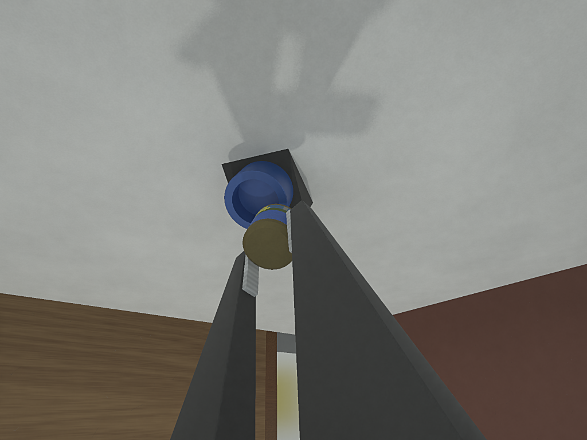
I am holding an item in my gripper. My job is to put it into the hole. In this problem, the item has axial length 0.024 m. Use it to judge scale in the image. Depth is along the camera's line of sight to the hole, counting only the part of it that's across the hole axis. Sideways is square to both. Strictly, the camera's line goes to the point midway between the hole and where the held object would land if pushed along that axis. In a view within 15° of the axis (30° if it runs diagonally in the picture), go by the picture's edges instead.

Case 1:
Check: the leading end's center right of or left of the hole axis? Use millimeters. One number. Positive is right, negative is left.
15.7
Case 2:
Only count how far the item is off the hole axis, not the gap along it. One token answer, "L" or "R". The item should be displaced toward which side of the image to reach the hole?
L
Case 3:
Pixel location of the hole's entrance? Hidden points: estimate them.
(255, 202)
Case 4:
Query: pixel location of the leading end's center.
(278, 224)
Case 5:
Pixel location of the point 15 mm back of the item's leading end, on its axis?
(272, 239)
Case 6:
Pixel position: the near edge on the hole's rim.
(266, 182)
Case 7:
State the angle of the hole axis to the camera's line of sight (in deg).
26
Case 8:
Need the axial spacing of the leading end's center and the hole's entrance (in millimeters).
14.4
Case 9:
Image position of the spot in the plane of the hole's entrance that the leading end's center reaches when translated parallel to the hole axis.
(284, 213)
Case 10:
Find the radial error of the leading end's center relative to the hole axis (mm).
16.0
